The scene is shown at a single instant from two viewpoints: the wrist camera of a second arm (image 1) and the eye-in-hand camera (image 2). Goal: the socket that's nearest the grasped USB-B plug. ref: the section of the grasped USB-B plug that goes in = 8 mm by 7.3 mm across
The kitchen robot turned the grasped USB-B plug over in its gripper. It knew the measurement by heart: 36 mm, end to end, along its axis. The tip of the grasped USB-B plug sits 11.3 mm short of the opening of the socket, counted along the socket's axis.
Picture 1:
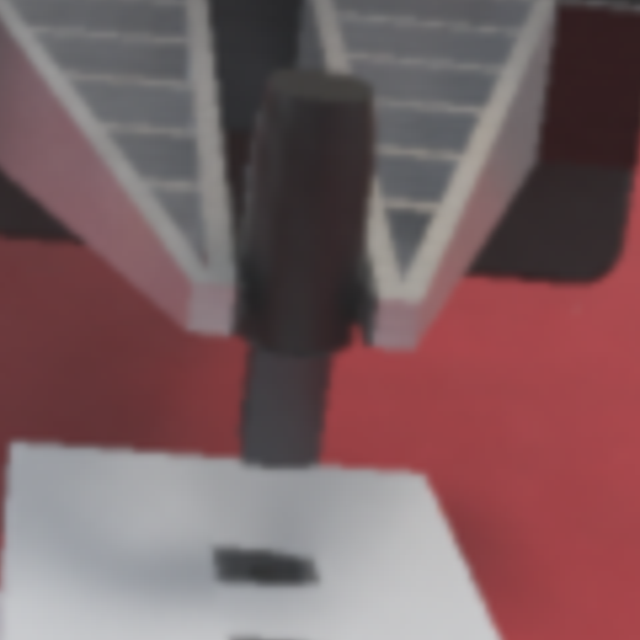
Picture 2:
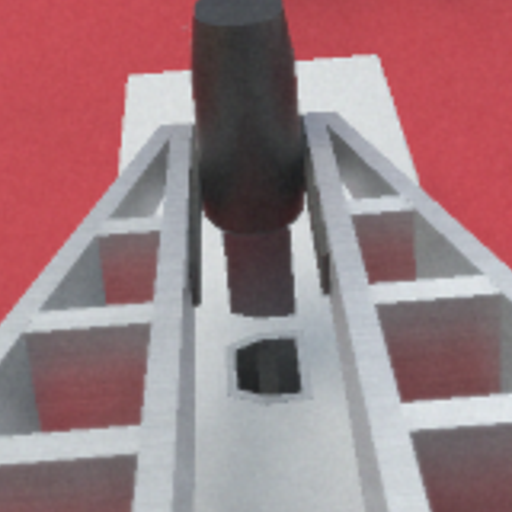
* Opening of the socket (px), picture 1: [265, 567]
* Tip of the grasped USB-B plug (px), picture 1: [278, 452]
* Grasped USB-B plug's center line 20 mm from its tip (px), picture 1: [302, 251]
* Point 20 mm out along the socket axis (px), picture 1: [287, 363]
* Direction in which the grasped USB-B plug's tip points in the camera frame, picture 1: [-0.06, 0.91, 0.42]
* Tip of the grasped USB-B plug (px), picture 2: [261, 296]
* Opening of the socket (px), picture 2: [267, 366]
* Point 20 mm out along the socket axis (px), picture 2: [257, 237]
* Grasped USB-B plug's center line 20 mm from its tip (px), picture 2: [249, 141]
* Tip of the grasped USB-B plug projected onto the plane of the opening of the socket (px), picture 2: [267, 367]
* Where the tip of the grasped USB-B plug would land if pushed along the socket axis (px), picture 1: [265, 567]

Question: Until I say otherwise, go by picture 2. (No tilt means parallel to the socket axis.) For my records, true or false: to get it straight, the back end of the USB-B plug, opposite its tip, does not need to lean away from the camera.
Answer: True

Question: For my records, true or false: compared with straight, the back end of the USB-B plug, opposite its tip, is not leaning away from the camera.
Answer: False

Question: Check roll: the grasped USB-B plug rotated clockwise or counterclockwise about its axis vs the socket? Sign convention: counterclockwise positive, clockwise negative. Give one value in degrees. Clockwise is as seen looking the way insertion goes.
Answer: 0

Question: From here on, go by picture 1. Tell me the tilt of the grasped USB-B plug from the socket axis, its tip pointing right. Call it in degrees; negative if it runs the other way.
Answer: -1
